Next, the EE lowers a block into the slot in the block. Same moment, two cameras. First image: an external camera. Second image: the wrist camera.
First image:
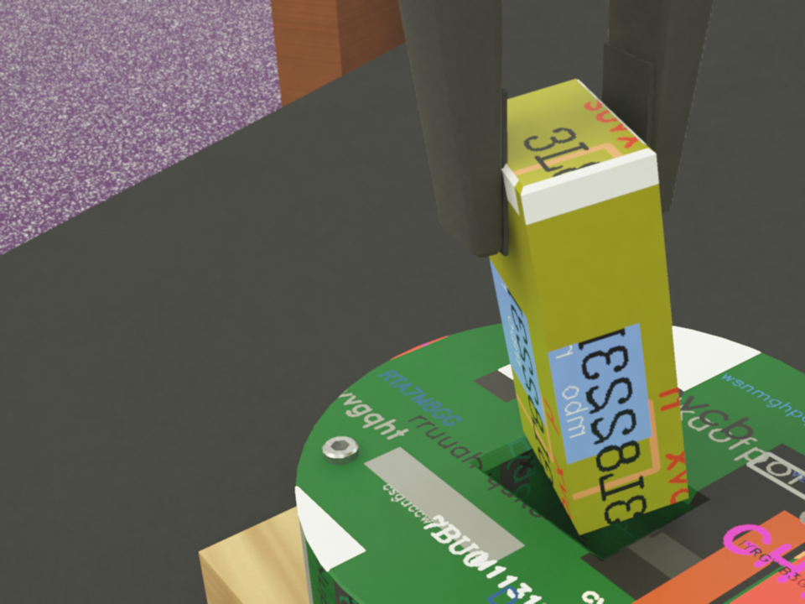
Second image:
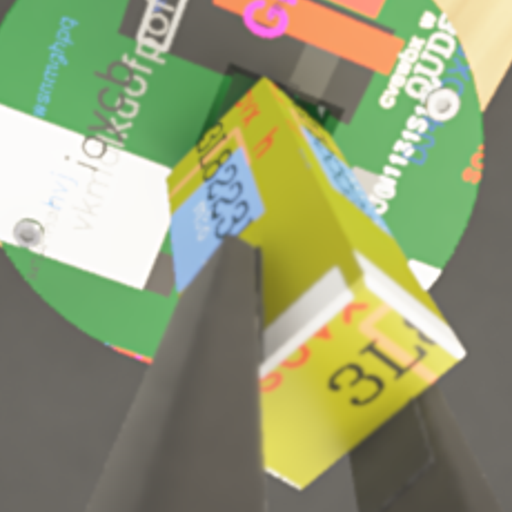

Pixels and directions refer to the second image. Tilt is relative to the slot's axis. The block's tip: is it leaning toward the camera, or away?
toward
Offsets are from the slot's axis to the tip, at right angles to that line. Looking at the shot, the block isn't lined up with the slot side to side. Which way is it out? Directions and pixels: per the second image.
Left
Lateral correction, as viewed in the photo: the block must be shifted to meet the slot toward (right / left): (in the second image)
Right
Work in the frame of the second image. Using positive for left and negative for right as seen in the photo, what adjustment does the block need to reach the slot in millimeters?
-2 mm
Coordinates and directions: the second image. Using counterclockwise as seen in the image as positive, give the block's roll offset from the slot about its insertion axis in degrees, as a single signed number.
-22
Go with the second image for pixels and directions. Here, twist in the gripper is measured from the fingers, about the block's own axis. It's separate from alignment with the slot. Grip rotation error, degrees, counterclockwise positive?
-9°
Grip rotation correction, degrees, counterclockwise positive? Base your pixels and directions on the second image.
+9°
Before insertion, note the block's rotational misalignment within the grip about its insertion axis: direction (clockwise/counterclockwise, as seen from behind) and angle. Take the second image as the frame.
Clockwise, 9°
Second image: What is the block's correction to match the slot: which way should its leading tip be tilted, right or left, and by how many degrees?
Right, 10 degrees
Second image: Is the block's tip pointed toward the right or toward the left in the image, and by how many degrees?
Toward the left, 10°
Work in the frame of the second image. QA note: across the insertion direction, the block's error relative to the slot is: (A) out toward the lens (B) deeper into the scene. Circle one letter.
A
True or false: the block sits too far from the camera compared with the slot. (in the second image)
False
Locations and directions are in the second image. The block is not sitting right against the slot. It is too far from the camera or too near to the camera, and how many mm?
Too near to the camera, by 2 mm.
